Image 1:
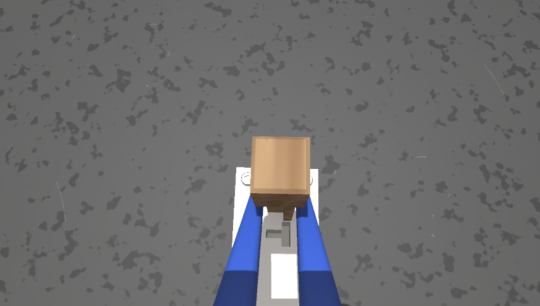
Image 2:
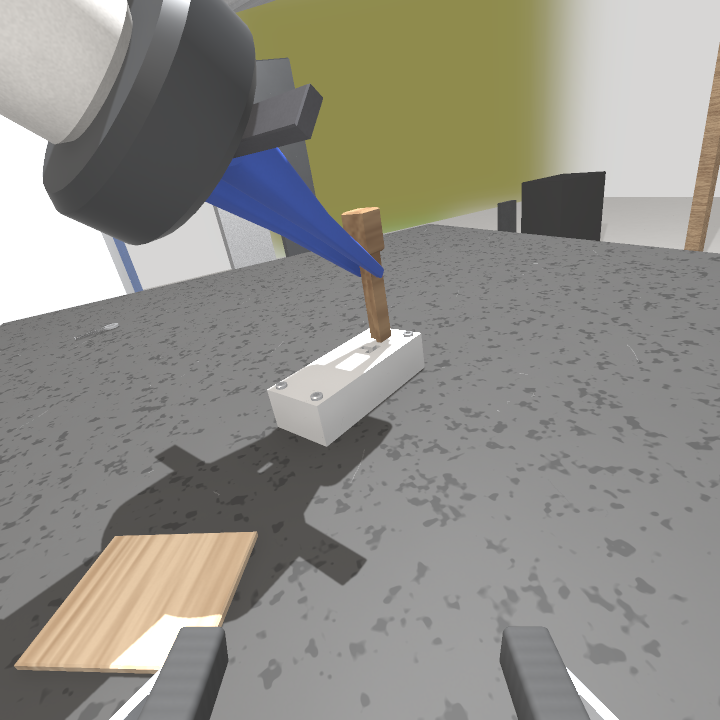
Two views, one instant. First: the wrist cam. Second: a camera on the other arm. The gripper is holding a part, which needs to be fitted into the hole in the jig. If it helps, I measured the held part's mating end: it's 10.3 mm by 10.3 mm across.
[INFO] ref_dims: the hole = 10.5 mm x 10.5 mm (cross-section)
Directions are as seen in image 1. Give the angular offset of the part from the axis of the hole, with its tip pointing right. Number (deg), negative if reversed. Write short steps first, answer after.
Tip at [279, 208]
50 mm back along its center line: [280, 183]
If it were straight, that would be at [280, 183]
The difference has a component of 0.0 px left
At about 3.33 px/mm, that's 0.0 / 3.33 = 0.0 mm
Its rear end leans asin(0.0 / 50) = 0° that way
Answer: 0
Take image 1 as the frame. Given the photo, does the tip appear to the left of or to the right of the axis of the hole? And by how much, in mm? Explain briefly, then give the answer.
Tip at [279, 208], hole at [278, 233]
Gap along the axis ≈ 2.0 mm
Pushed straight in, it lands at [279, 209]
Its miss has a component of 1.6 px right
Scale that way ≈ 2.3 px/mm
Offset = 1.6 / 2.3 = 0.7 mm
Answer: Right, 0.7 mm
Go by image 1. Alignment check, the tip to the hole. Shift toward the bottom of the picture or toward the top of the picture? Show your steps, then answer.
Tip at [279, 208], hole at [278, 233]
Gap along the axis ≈ 2.0 mm
Pushed straight in, it lands at [279, 209]
Its miss has a component of 24.5 px toward the top of the picture
Scale that way ≈ 2.32 px/mm
Offset = 24.5 / 2.32 = 10.6 mm
Answer: Down
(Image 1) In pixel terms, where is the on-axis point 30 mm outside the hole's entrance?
[278, 226]
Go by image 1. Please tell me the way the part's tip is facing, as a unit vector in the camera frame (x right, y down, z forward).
[0.01, 0.28, 0.96]
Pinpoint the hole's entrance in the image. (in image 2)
[368, 348]
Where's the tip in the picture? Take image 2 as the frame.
[379, 338]
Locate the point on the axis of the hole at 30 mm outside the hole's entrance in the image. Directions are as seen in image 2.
[360, 298]
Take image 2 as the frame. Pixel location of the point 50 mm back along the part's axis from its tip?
[366, 253]
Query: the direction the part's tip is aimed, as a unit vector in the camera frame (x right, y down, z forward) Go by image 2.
[0.16, 0.89, 0.43]
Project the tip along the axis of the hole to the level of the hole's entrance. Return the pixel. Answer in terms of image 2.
[380, 341]
